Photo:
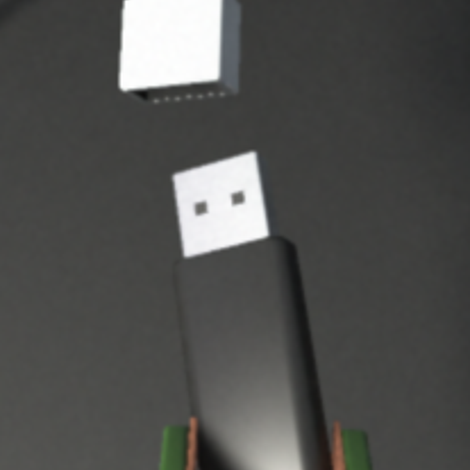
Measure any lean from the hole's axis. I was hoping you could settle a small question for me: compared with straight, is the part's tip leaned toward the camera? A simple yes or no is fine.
No
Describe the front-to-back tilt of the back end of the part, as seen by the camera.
Leaning toward the camera
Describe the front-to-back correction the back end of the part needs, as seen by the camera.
Leaning away from the camera
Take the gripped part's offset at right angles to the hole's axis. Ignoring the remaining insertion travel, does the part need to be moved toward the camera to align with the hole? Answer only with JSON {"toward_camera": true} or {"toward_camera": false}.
{"toward_camera": false}
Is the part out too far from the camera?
No
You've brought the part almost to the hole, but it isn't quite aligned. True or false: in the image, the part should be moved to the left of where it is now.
True
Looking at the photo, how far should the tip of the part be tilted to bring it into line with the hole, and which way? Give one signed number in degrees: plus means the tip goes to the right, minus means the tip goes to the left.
10°
